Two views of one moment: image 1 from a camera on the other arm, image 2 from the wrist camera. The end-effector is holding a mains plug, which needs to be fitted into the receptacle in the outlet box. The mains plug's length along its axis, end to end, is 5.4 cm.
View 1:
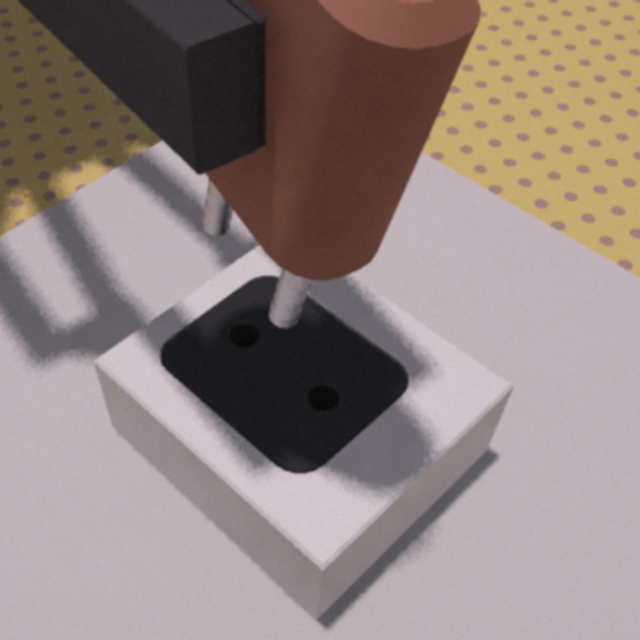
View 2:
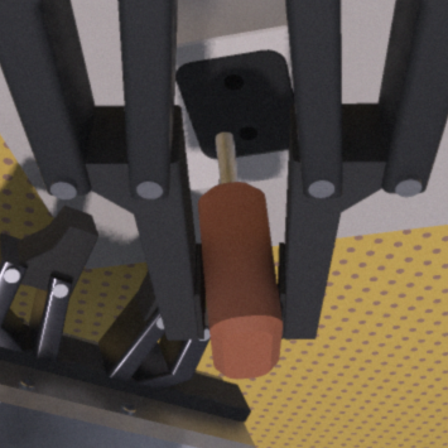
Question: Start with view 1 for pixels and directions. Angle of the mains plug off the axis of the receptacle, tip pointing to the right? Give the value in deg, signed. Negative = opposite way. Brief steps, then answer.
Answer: Tip at [248, 271]
30 mm back along its center line: [287, 109]
If it were straight, that would be at [242, 93]
The difference has a component of 44.6 px to the right
At about 8.41 px/mm, that's 44.6 / 8.41 = 5.3 mm
Its rear end leans asin(5.3 / 30) = 10° that way, so its tip points to the left
Final answer: -10
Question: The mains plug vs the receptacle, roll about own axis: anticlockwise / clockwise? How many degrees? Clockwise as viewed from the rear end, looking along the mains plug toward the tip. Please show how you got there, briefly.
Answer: Across its tip, its midline runs from [236, 275] to [260, 266]
Matched to the receptacle, that would run from [238, 277] to [258, 264]
So it's rolled about 11° clockwise
Final answer: Clockwise, 11°
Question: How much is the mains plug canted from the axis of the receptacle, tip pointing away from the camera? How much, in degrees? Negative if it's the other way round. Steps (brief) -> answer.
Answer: If it were straight, the mains plug would be seen about 44° from end-on
It's seen about 40° from end-on
Its rear end leans 44 - 40 = 4° nearer to the camera, so its tip points further from the camera
Final answer: 4
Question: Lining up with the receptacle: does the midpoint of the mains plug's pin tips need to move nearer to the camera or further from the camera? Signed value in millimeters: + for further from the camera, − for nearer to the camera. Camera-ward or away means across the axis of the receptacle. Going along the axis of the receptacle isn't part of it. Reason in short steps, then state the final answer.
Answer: View 1: tip at [248, 271], receptacle at [282, 365]
View 2: tip at [225, 158], receptacle at [241, 108]
Let g be the gap along the axis, d the offset away from view 1's camera, and s the offset to the right in view 1
s ≈ -5.4 mm
In view 1 it looks 14.1 mm out along the axis: 0.61 g + 0.79 d + 0.03 s = 14.1
In view 2 it looks 12.3 mm out along the axis: 0.68 g - 0.62 d + 0.39 s = 12.3
Solving: g = 22.1 mm, d = 1.0 mm
Final answer: -1.0
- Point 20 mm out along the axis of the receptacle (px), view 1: [284, 284]
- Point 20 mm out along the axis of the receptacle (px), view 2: [240, 163]
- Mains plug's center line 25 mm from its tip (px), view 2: [234, 244]
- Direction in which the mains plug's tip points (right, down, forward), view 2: [-0.10, -0.90, 0.41]
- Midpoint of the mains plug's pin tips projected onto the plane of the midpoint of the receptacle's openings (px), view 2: [226, 98]
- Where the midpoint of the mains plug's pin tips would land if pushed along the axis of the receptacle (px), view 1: [251, 361]
